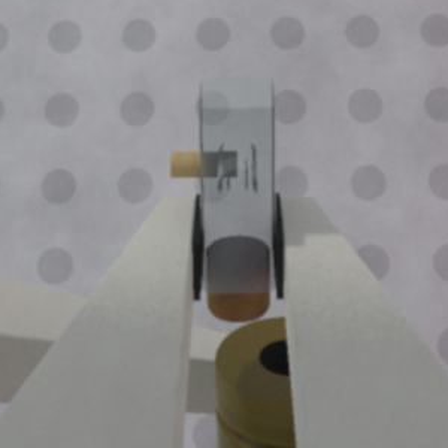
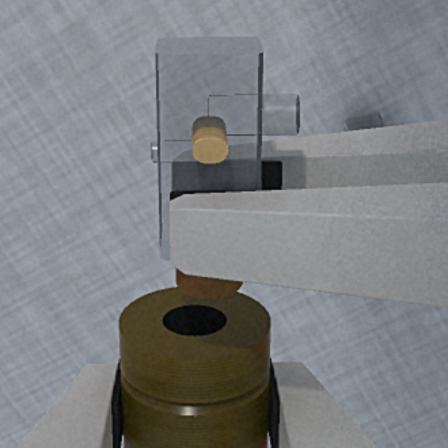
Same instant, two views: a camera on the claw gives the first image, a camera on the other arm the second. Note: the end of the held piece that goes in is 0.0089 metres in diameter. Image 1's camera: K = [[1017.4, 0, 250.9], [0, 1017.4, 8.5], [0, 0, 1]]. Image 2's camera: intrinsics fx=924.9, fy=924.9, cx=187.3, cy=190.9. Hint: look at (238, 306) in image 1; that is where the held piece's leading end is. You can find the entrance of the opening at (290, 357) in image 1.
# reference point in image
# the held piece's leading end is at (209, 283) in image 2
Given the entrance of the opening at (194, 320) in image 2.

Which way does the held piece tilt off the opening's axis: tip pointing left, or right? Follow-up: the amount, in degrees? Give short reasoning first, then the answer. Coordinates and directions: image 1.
Tip at (238, 306)
30 mm back along its center line: (237, 106)
If it were straight, that would be at (237, 106)
The difference has a component of 0.0 px left
At about 7.45 px/mm, that's 0.0 / 7.45 = 0.0 mm
Its back end leans asin(0.0 / 30) = 0° that way
=> 0°

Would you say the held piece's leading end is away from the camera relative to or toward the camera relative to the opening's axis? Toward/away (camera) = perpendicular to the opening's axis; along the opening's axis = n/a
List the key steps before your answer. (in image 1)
Image 1: tip at (238, 306), opening at (290, 357)
Image 2: tip at (209, 283), opening at (194, 320)
Let g be the gap along the axis, d the offset away from image 1's camera, and s the offset to the right in image 1
s ≈ -7.4 mm
In image 1 it looks 6.6 mm out along the axis: 0.84 g + 0.55 d + 0.02 s = 6.6
In image 2 it looks 2.0 mm across the axis (right is positive): -1.0 d + 0.03 s = 2.0
Solving: g = 9.5 mm, d = -2.2 mm
=> toward
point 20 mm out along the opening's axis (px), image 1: (291, 231)
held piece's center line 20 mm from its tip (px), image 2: (209, 140)
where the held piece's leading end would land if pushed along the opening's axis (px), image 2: (209, 346)
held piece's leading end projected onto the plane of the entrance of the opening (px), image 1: (239, 366)
